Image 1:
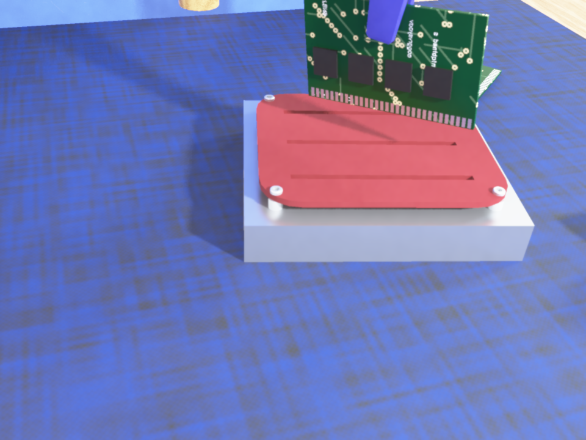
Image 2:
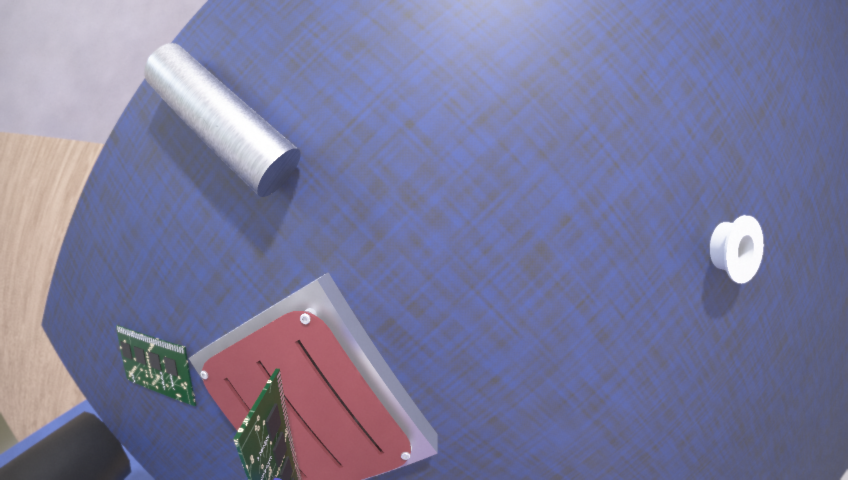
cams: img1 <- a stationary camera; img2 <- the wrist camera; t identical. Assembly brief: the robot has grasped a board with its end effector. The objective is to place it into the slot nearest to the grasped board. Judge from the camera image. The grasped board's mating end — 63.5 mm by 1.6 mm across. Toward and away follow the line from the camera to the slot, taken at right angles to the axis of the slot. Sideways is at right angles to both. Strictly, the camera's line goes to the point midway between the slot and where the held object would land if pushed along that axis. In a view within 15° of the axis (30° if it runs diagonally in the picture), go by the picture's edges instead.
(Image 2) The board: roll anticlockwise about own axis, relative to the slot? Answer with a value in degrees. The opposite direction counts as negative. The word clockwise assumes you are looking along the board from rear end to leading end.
-33

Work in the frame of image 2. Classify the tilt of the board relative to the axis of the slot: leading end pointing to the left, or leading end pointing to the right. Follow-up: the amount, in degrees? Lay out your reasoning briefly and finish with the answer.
Leading end at [289, 431]
20 mm back along its center line: [275, 465]
If it were straight, that would be at [270, 461]
The difference has a component of 5.7 px to the right
At about 2.76 px/mm, that's 5.7 / 2.76 = 2.1 mm
Its rear end leans asin(2.1 / 20) = 6° that way, so its leading end points to the left
Answer: left, 6°

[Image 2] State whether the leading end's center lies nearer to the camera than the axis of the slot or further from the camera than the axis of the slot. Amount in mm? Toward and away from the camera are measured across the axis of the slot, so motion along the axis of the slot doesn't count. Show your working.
Image 2: leading end at [289, 431], slot at [300, 419]
Image 1: leading end at [387, 111], slot at [372, 142]
Let g be the gap along the axis, d the offset away from image 2's camera, and s the offset to the right in image 2
s ≈ -1.5 mm
In image 2 it looks 7.0 mm out along the axis: 0.67 g + 0.74 d = 7.0
In image 1 it looks 3.6 mm across the axis (right is positive): -0.66 d - 0.75 s = 3.6
Solving: g = 14.6 mm, d = -3.8 mm
Answer: nearer, 3.8 mm

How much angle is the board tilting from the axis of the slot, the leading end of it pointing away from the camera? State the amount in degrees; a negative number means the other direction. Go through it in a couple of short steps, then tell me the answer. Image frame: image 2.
Leading end at [289, 431]
20 mm back along its center line: [275, 465]
If it were straight, that would be at [270, 461]
The difference has a component of 1.4 px further from the camera
At about 1.59 px/mm, that's 1.4 / 1.59 = 0.9 mm
Its rear end leans asin(0.9 / 20) = 3° that way, so its leading end points nearer to the camera
Answer: -3
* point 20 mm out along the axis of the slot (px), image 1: [379, 94]
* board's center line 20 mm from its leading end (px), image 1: [388, 59]
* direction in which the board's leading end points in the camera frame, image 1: [0.06, 0.78, 0.62]
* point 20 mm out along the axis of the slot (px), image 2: [284, 445]
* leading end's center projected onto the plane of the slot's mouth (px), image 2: [300, 412]
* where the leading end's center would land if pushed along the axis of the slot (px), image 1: [381, 146]

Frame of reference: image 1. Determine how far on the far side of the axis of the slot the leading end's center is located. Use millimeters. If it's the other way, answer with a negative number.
-1.9
